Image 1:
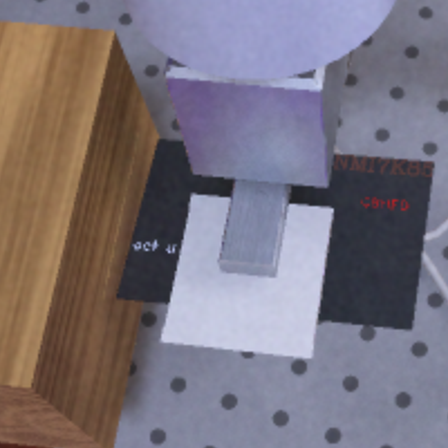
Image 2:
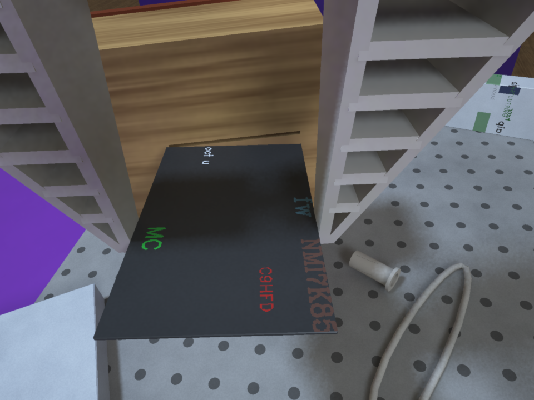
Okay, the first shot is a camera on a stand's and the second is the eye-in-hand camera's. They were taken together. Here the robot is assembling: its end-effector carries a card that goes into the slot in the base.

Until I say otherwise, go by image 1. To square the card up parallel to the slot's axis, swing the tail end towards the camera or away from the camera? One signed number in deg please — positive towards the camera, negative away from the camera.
-4
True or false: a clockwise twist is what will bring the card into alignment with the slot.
False
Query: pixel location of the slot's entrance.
x=121, y=214
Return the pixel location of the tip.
x=137, y=215
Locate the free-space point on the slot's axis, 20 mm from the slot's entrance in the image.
x=186, y=220
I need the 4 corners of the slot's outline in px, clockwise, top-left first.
x=137, y=134, x=138, y=137, x=103, y=298, x=102, y=296
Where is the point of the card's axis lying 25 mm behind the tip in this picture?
x=218, y=223
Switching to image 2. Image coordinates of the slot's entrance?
x=234, y=139
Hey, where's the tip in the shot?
x=233, y=146
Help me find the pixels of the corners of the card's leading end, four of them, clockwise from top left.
x=170, y=146, x=297, y=143, x=297, y=145, x=170, y=148
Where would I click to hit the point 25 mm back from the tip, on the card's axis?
x=230, y=181
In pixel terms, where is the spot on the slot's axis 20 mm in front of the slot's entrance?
x=233, y=168
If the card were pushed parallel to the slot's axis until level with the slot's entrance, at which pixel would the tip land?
x=234, y=139
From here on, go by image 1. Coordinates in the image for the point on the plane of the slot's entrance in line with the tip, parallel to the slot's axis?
x=120, y=214
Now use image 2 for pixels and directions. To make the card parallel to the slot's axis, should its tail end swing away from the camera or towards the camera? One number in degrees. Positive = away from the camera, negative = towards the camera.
3
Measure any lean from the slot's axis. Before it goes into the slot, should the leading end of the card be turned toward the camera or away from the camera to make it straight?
toward
